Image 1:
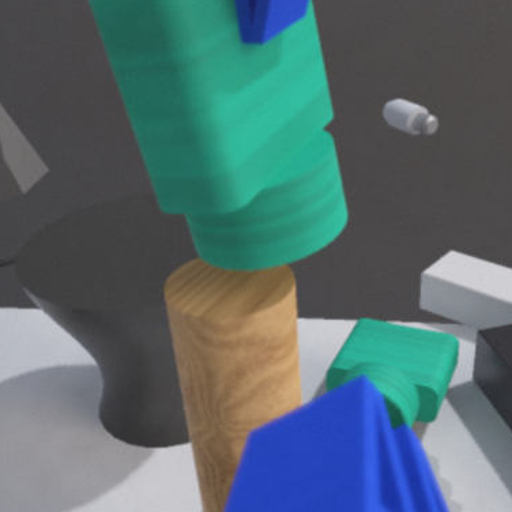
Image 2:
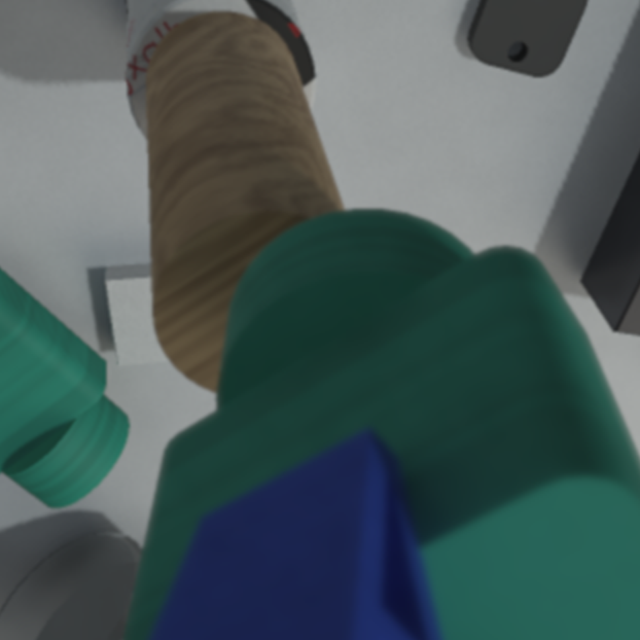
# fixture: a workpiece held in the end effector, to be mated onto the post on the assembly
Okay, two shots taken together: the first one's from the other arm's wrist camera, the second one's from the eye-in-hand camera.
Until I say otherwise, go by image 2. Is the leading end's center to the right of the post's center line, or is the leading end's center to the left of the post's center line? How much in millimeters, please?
Right, 9.3 mm

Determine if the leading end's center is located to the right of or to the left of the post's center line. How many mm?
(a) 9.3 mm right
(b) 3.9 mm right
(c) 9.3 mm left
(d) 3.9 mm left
a

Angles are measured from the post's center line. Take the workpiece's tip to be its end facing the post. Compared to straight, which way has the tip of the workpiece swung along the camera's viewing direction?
Away from the camera

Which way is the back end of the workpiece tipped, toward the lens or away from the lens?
Toward the lens

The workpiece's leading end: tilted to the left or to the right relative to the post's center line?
Right

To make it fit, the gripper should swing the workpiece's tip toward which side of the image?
Left
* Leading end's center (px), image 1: (271, 230)
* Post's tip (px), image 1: (229, 282)
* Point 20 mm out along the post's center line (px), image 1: (216, 175)
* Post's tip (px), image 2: (263, 311)
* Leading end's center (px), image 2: (364, 335)
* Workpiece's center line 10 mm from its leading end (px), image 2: (367, 389)
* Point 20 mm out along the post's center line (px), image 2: (285, 430)
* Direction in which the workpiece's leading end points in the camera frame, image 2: [0.02, -0.55, 0.84]
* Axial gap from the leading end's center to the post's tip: 7.1 mm
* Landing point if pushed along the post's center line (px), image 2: (352, 298)
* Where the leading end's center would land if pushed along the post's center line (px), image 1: (274, 265)
